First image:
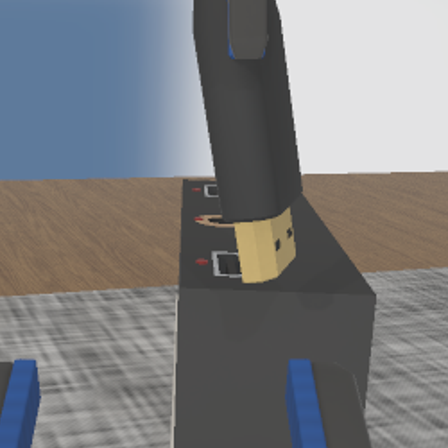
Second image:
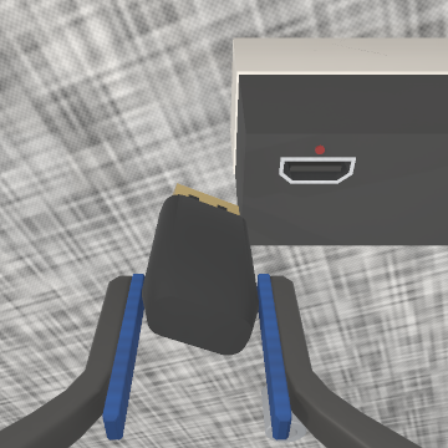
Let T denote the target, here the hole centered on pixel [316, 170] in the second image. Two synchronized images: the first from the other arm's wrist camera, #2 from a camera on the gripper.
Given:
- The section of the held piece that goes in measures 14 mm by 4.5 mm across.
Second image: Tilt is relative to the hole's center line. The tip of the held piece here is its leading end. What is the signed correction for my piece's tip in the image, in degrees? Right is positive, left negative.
2°
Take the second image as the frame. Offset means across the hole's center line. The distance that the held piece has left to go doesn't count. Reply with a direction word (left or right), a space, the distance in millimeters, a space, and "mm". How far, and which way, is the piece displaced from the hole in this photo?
left 25 mm
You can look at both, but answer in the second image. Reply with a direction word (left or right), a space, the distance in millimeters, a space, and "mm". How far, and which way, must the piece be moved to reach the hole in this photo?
right 25 mm
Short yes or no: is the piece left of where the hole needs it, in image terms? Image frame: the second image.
Yes
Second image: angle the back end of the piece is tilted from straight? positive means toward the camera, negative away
+11°
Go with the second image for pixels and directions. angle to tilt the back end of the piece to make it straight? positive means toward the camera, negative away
-11°
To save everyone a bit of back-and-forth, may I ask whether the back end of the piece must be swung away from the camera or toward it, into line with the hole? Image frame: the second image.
Away
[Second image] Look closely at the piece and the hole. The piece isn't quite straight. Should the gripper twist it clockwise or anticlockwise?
anticlockwise
